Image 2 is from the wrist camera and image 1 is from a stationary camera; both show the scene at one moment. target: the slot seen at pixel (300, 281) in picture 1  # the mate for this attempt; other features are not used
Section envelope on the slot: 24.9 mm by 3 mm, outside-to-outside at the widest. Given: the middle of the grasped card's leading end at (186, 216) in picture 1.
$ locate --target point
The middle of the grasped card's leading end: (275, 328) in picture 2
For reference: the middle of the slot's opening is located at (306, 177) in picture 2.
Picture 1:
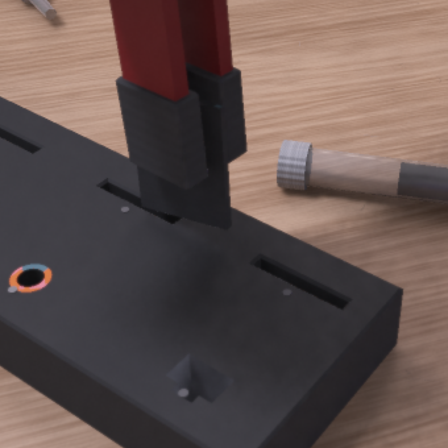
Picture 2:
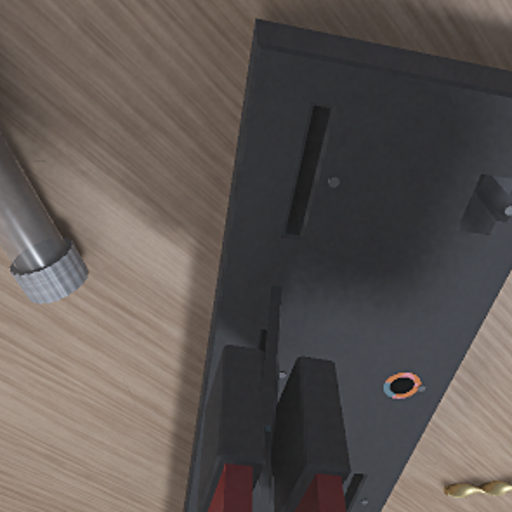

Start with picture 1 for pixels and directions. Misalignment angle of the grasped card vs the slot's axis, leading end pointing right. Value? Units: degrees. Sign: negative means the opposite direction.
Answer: 0.5

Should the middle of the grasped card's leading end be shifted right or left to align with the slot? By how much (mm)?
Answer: Right, 26.0 mm

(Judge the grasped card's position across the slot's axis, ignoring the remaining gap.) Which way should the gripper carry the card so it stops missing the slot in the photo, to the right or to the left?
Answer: It should carry it to the right.

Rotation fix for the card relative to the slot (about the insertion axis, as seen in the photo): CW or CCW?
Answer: CW

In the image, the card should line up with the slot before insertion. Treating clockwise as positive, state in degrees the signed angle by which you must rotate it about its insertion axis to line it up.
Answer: +9.6°

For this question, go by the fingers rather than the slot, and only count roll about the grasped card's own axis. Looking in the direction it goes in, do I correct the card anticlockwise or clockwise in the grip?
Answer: clockwise

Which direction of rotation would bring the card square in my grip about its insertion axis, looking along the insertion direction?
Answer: Clockwise

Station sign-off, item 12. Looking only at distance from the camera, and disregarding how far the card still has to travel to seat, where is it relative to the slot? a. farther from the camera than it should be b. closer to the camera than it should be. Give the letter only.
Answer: a

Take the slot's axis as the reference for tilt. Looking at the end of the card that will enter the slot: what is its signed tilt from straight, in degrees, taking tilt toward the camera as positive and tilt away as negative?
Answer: 6.7°

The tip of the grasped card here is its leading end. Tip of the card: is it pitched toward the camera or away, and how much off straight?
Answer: Toward, 6.7°

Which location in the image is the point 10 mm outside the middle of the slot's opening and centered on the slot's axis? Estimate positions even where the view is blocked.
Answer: (300, 248)

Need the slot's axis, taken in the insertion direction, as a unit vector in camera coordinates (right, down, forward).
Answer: [-0.04, 0.78, 0.62]

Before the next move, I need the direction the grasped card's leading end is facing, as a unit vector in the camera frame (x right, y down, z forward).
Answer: [-0.02, 0.85, 0.53]

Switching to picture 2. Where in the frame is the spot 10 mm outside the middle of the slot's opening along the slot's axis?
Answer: (312, 204)

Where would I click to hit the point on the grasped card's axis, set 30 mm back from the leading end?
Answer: (265, 457)

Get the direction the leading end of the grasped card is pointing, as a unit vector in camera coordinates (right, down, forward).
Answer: [0.04, -0.65, 0.76]

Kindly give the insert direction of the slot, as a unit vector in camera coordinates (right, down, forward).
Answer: [-0.06, -0.60, 0.80]

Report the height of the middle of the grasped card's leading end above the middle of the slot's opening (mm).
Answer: 2.9 mm

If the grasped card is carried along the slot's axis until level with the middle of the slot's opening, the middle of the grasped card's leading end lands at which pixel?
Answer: (275, 319)

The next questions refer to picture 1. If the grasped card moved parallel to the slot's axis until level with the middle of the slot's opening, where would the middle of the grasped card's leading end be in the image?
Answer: (186, 225)
